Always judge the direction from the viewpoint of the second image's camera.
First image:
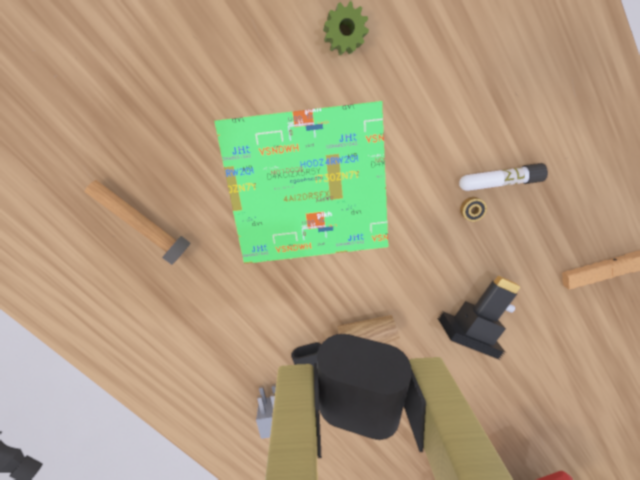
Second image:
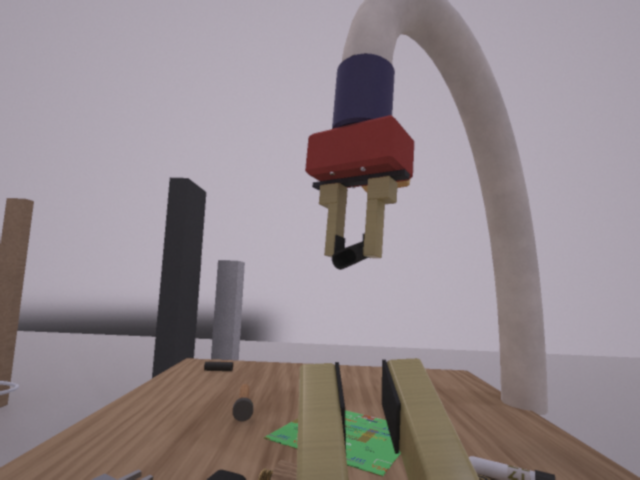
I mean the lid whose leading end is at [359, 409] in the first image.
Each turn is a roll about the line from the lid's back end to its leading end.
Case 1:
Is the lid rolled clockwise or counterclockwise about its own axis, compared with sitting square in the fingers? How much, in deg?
Counterclockwise, 21°
